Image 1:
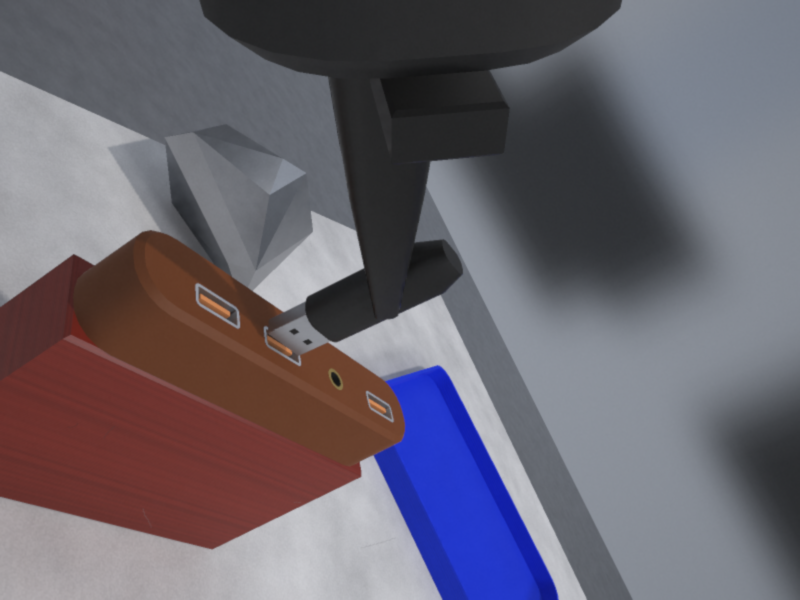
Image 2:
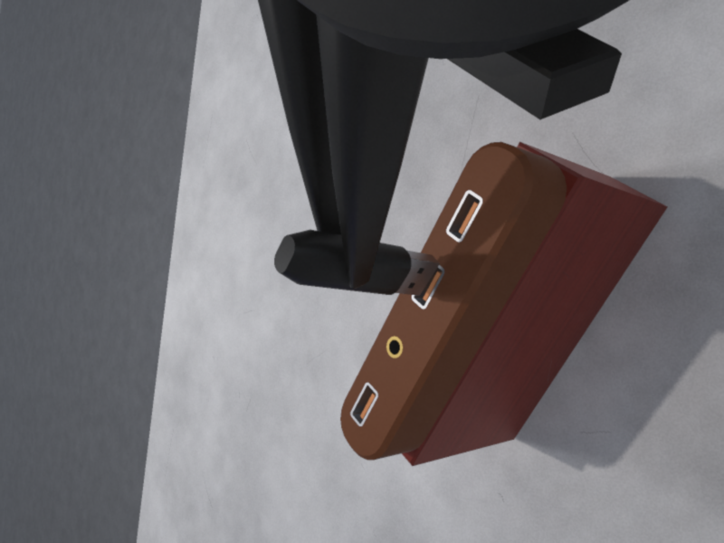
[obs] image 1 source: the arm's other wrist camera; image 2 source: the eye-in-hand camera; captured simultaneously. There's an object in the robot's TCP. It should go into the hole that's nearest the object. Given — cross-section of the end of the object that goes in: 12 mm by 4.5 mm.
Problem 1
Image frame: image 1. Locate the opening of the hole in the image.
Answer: (282, 346)

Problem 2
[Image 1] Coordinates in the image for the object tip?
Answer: (283, 338)

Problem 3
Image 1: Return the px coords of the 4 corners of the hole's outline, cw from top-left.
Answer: (265, 328), (296, 348), (299, 363), (267, 344)

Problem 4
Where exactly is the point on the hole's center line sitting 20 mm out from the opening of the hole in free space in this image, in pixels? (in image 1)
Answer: (345, 309)

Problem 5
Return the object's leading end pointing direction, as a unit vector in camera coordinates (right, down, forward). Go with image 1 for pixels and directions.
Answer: [-0.85, 0.40, 0.36]

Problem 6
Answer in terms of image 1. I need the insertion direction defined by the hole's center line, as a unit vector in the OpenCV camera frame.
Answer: [-0.83, 0.47, 0.30]

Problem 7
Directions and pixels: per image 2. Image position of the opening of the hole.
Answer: (427, 284)

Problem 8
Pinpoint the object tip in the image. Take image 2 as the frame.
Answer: (425, 275)

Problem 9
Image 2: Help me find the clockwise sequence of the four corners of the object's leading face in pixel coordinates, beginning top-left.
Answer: (432, 254), (440, 263), (419, 296), (411, 286)

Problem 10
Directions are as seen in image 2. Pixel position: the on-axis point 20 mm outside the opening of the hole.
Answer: (381, 281)

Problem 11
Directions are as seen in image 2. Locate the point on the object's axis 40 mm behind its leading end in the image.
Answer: (314, 258)

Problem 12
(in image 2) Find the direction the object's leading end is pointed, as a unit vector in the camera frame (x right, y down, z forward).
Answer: [0.76, 0.11, 0.64]

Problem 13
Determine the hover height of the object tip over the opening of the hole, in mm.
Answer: 2.5 mm

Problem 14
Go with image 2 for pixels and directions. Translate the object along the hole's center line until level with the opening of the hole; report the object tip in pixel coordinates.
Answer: (431, 275)

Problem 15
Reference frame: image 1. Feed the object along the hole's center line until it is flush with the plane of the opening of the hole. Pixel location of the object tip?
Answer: (275, 342)

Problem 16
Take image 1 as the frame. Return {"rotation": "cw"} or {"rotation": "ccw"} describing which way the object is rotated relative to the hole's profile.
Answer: {"rotation": "cw"}

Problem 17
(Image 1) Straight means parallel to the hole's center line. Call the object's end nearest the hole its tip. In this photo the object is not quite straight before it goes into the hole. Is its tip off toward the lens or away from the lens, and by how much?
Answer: Away from the lens, 4.0°

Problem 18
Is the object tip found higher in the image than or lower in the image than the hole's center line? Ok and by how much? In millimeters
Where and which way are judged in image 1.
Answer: Higher, 1.7 mm

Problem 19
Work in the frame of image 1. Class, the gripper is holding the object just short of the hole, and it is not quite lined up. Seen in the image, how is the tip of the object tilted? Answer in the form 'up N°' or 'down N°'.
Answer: up 4.2°

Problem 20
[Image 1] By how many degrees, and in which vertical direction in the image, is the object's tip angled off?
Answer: 4.2° up

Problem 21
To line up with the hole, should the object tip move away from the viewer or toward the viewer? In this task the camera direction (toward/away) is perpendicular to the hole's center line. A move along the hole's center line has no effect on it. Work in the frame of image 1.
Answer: Away

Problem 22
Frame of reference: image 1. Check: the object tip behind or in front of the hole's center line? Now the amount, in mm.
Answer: In front, 2.3 mm
